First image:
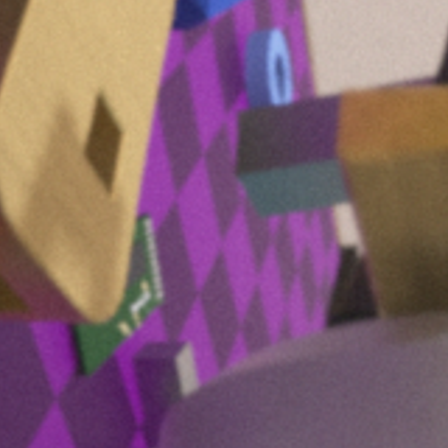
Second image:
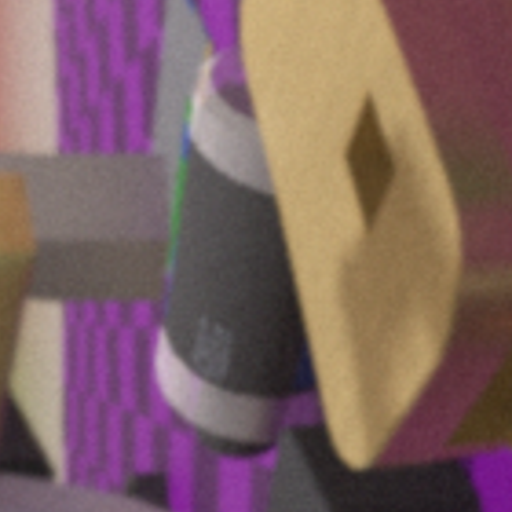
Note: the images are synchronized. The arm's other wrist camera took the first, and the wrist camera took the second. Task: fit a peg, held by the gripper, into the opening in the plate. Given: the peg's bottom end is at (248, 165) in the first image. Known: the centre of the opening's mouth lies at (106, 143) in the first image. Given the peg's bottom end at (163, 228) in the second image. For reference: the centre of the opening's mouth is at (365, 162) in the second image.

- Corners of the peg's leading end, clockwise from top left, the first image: (236, 110), (259, 155), (260, 218), (235, 176)
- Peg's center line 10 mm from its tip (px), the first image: (317, 153)
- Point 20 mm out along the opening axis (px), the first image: (232, 136)
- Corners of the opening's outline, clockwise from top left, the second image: (365, 84), (393, 170), (363, 239), (339, 155)
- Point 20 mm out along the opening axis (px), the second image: (189, 168)
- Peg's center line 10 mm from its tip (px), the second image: (67, 227)
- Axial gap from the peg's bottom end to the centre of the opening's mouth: 23.4 mm
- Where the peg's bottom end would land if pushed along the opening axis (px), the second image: (375, 219)
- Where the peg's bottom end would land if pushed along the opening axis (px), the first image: (95, 172)

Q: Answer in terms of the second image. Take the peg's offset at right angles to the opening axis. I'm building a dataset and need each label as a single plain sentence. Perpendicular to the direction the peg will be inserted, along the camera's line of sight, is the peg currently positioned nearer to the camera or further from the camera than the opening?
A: It is positioned nearer to the camera.

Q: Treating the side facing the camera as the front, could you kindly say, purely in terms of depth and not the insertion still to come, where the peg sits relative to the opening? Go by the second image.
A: In front of it

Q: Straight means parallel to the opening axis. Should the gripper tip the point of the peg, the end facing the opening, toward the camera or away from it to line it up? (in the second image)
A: Away from it

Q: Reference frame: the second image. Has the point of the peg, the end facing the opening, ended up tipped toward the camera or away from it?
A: Toward the camera

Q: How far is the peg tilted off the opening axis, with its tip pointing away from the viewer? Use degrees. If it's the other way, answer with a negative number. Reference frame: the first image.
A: 0
